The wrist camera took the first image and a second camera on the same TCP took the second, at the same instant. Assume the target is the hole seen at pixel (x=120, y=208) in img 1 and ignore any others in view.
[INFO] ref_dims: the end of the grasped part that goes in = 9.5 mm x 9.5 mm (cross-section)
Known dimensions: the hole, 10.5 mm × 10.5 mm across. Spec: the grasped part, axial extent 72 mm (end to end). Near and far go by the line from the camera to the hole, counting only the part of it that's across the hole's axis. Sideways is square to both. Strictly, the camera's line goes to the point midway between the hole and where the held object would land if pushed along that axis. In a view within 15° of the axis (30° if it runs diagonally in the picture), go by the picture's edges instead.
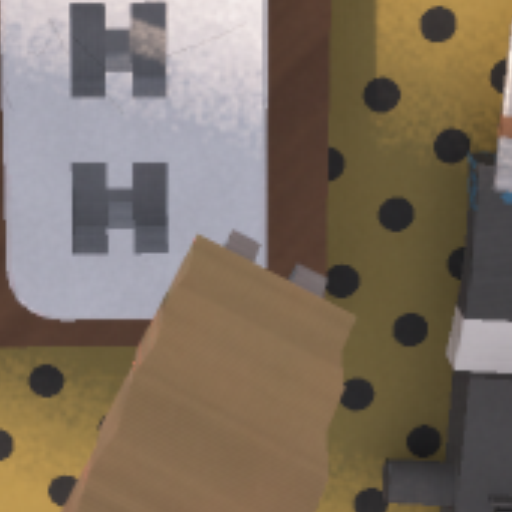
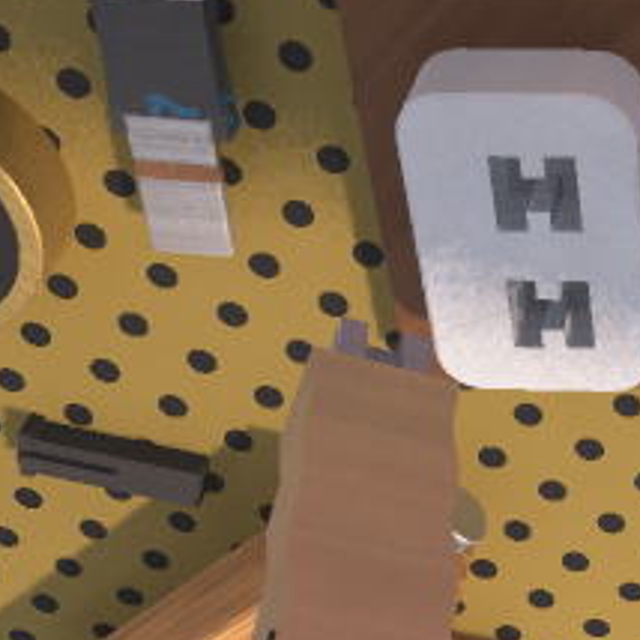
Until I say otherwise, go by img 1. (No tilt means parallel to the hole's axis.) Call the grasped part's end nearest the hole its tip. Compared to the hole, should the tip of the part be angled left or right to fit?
Left.
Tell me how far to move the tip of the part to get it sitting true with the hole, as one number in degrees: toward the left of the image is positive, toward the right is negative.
12°
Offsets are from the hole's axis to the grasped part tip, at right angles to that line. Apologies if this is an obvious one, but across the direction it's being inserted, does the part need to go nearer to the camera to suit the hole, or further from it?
further
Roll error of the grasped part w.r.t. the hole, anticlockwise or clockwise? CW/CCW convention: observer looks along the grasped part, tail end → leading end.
clockwise
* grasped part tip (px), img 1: (257, 294)
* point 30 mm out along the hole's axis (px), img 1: (120, 315)
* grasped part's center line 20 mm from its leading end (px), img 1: (225, 390)
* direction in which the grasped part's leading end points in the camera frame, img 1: [0.20, -0.23, 0.95]
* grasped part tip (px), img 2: (373, 360)
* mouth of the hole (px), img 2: (535, 194)
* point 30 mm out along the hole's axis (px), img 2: (487, 342)
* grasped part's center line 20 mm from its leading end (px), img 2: (364, 480)
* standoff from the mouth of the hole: 31 mm
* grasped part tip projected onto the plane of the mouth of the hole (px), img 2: (435, 208)
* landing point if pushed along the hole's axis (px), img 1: (234, 188)
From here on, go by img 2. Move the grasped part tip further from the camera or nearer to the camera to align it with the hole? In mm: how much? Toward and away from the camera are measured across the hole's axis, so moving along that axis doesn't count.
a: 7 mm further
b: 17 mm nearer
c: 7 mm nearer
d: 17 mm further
c
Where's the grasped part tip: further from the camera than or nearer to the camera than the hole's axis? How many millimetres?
7 mm further
